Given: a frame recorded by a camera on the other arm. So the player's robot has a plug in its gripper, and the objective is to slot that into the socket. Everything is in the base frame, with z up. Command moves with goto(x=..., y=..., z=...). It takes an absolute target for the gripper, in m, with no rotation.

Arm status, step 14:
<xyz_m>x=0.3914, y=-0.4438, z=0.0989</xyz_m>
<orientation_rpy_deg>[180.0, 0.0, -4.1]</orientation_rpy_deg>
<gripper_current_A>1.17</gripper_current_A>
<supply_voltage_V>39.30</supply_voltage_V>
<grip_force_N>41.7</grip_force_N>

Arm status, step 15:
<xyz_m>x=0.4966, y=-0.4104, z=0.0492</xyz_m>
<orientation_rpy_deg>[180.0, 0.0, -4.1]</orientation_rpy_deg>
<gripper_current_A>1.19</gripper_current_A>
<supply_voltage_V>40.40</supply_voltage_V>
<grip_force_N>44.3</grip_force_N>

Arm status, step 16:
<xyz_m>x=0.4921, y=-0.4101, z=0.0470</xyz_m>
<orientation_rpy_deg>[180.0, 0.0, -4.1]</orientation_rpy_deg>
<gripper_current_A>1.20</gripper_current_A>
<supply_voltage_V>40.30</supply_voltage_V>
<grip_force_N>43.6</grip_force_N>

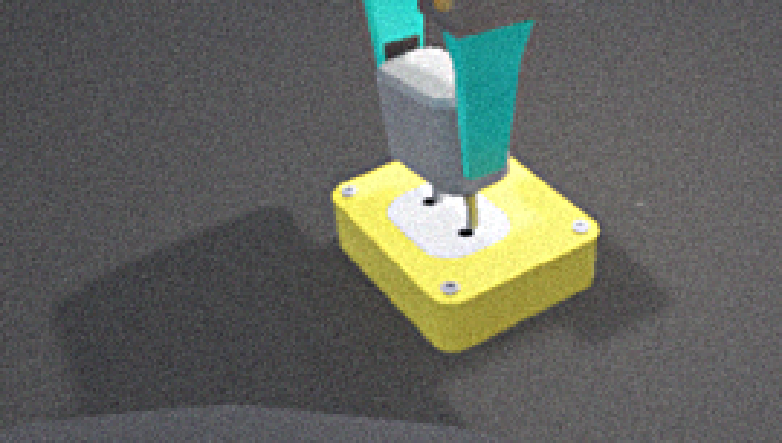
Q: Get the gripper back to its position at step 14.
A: goto(x=0.3914, y=-0.4438, z=0.0989)
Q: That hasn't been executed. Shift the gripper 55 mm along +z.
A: goto(x=0.4921, y=-0.4101, z=0.1020)
